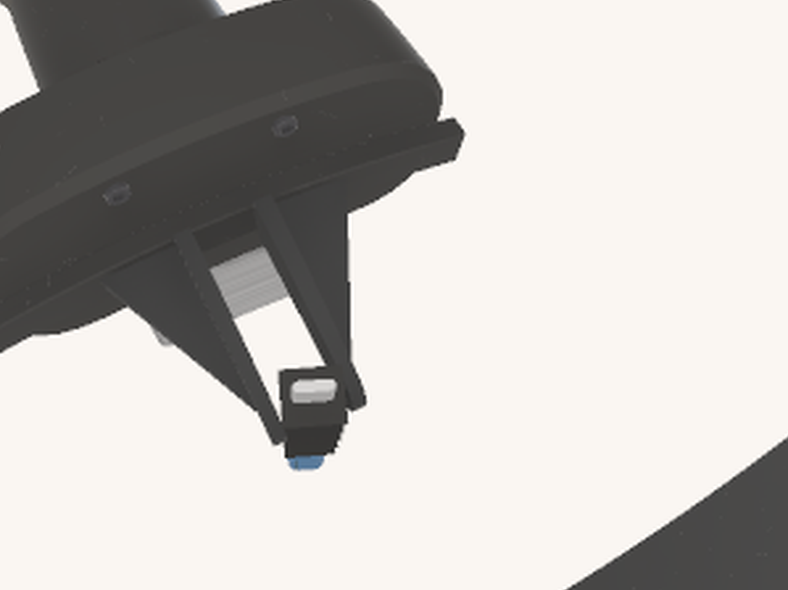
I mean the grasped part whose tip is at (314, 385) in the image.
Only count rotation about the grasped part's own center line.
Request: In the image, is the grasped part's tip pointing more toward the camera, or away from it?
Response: Toward
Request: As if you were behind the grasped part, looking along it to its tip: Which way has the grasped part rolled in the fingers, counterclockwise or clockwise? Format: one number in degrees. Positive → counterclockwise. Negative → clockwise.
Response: +19.3
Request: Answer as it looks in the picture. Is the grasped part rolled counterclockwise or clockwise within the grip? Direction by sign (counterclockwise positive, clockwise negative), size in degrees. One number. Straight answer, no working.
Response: -19.3
